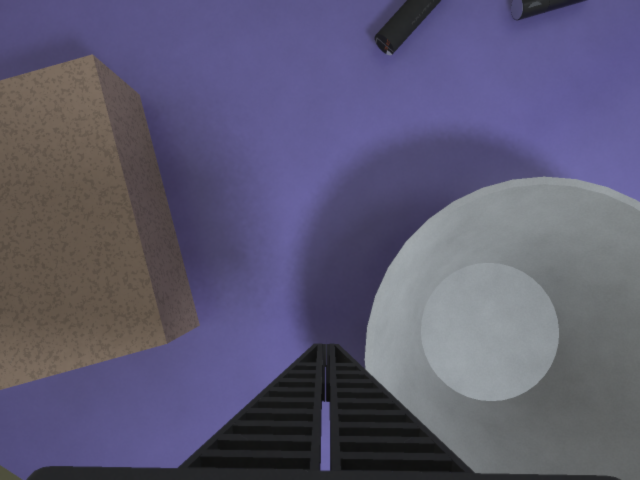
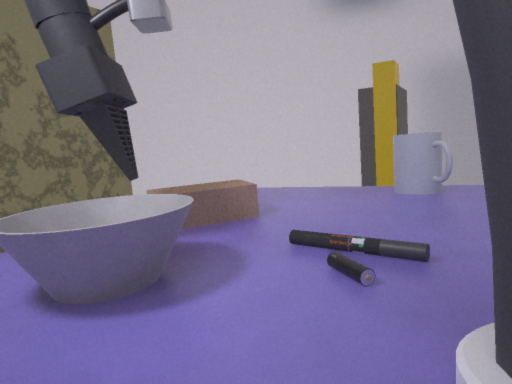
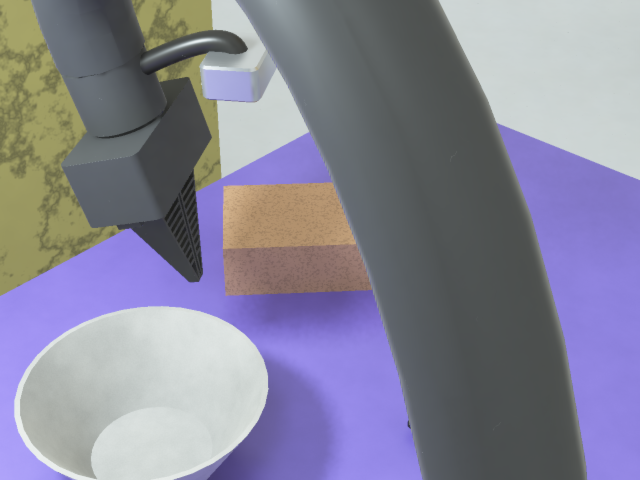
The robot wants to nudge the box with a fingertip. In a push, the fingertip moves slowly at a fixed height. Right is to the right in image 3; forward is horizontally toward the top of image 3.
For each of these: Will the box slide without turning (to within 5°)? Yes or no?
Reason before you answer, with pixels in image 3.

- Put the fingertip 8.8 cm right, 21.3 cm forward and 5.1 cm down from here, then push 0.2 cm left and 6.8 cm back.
Center of mass: [311, 236]
Path: [315, 183] to [312, 224]
The line of the push goes through the center of mass.
That leaves almost no lever to turn it.
Answer: Yes
